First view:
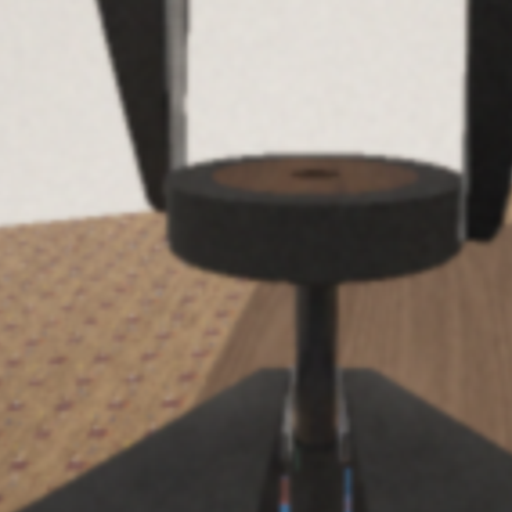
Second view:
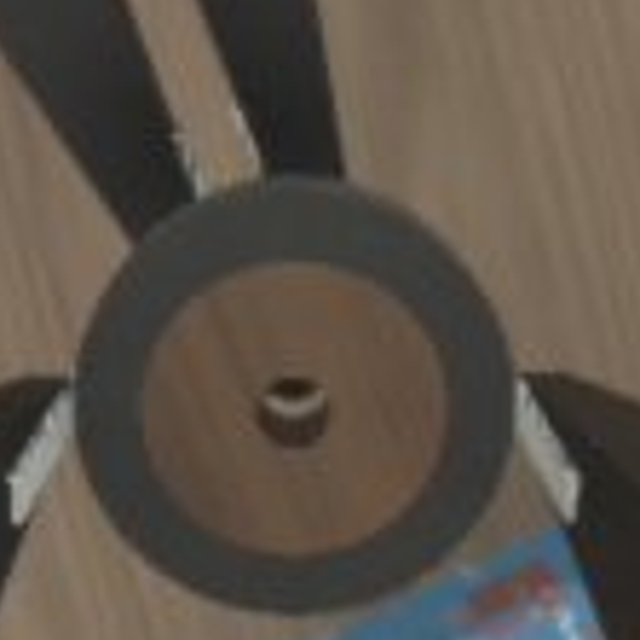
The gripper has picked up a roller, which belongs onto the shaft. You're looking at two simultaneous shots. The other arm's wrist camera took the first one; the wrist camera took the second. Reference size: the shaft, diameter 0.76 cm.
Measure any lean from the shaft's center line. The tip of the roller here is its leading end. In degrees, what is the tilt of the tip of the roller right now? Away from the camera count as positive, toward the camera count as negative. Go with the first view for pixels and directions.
-2°

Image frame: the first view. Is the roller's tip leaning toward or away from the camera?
It's leaning toward the camera.

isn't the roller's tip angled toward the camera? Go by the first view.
yes
